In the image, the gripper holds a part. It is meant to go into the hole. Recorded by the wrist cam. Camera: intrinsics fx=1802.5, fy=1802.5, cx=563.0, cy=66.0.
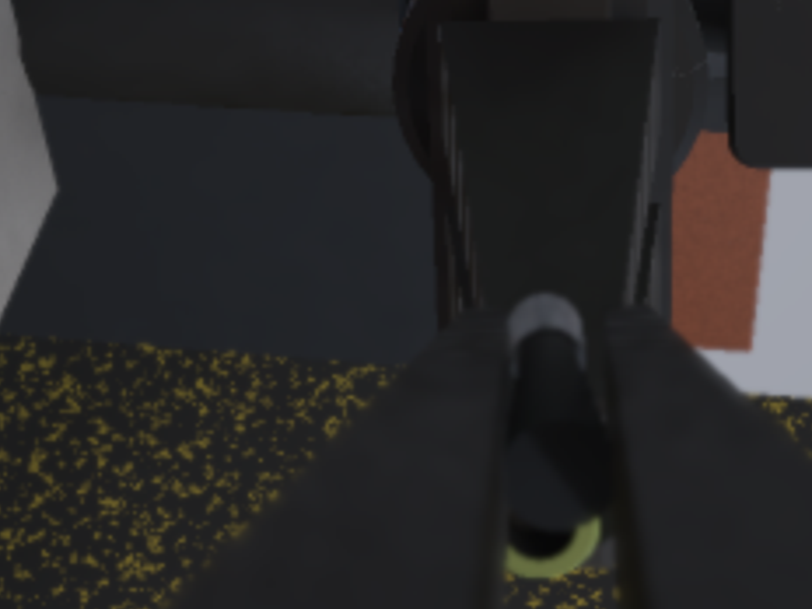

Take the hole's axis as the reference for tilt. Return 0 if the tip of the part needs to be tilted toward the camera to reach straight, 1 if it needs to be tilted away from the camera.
0
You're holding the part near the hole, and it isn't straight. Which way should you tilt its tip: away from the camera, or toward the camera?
toward
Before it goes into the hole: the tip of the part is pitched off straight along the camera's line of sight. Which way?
Away from the lens
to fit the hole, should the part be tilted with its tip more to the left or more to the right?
right
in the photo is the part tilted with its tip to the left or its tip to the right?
left
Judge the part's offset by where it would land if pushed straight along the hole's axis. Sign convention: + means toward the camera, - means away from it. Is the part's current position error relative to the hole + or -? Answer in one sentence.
The error is +.
